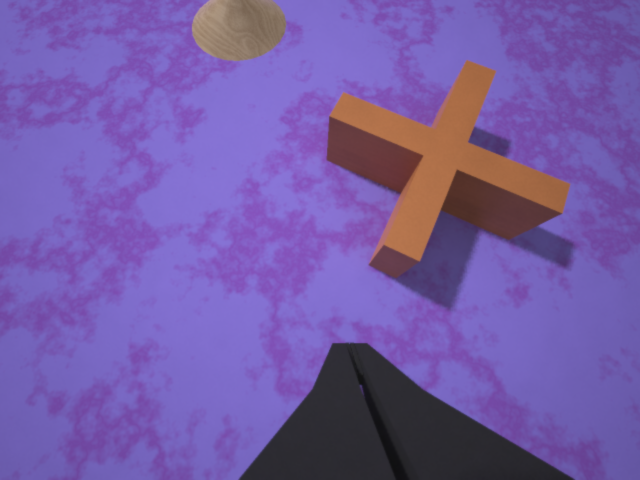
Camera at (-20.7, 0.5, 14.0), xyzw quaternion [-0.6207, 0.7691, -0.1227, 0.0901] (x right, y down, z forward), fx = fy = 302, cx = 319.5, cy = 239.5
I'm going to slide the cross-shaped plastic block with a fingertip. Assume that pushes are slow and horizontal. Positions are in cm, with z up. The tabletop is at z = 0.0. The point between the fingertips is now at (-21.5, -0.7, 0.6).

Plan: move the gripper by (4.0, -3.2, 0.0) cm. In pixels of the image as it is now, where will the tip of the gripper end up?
(395, 243)

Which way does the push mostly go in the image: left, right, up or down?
up

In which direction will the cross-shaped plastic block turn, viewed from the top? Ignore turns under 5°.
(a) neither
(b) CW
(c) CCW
a
